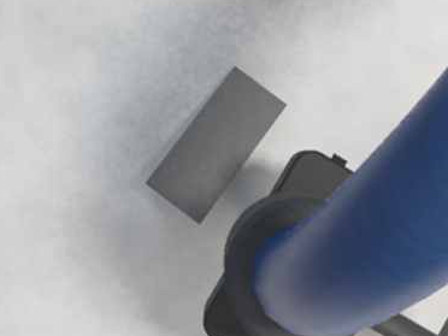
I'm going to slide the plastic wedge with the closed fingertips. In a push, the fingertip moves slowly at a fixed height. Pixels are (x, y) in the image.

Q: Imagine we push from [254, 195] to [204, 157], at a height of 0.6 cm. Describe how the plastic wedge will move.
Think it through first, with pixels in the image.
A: In the image, it goes mostly left.
The center of mass is at [205, 159].
The push's line passes through the center of mass.
Pushing left, through the center of mass, slides it with almost no turn.
Answer: It slides along with almost no turn.
